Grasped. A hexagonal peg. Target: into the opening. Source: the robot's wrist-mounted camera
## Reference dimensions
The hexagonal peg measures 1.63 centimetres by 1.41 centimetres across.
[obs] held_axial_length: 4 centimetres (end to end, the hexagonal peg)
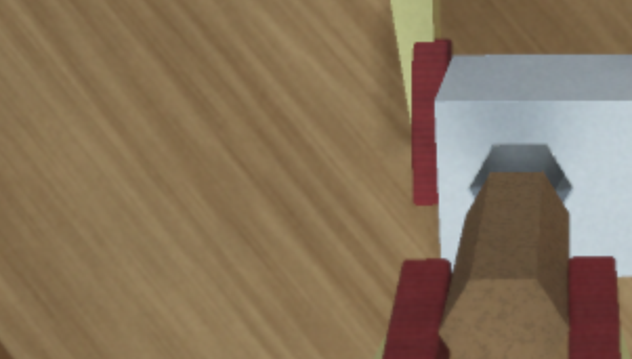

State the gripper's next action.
It's lined up and straight, so push it straight in.
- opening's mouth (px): (520, 188)
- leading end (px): (517, 214)
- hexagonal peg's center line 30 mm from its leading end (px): (508, 296)
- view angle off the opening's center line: 20 deg
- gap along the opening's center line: 11.7 mm
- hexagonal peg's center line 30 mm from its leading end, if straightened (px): (508, 296)
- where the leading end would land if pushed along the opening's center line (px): (520, 188)
